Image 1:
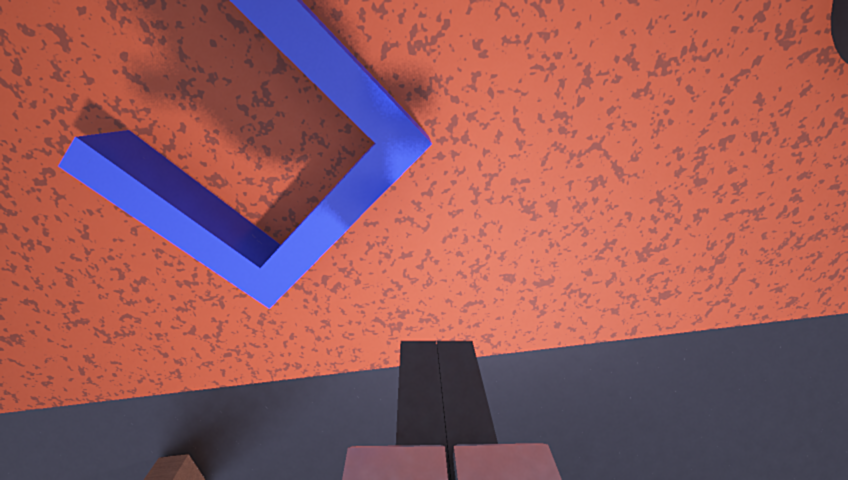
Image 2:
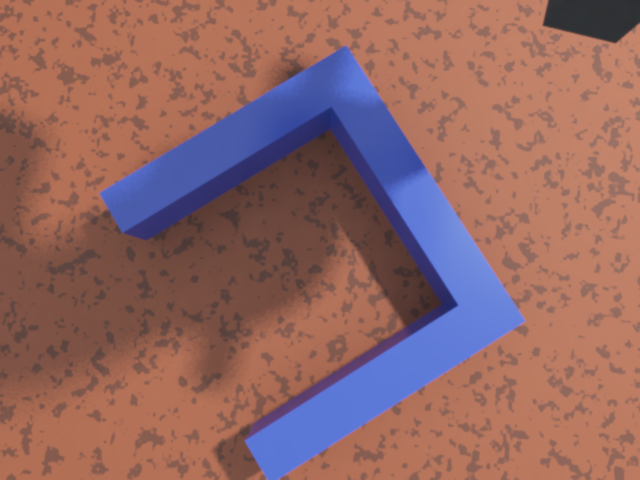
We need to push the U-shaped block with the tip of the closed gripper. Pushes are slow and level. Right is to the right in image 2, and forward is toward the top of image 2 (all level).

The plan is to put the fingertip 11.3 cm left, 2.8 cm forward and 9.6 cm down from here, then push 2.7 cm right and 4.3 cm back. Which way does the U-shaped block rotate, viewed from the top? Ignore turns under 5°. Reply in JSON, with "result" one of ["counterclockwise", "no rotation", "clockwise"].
{"result": "no rotation"}
